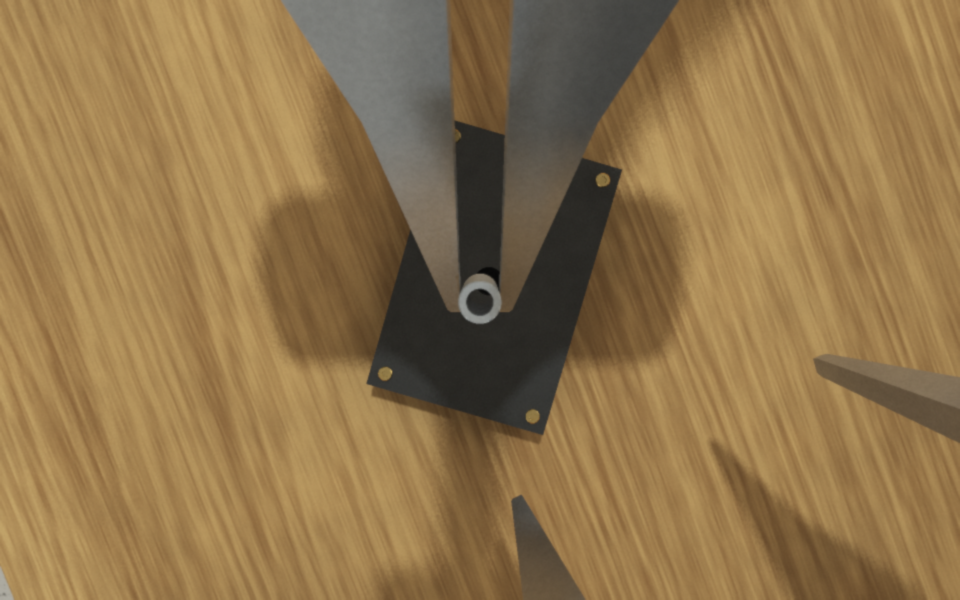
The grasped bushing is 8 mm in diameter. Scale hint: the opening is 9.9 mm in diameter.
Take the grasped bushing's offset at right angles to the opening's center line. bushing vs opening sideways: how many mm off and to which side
3.0 mm, left
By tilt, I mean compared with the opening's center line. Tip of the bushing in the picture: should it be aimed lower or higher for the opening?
lower
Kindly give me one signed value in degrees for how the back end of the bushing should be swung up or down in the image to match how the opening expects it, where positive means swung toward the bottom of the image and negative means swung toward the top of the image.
-2°
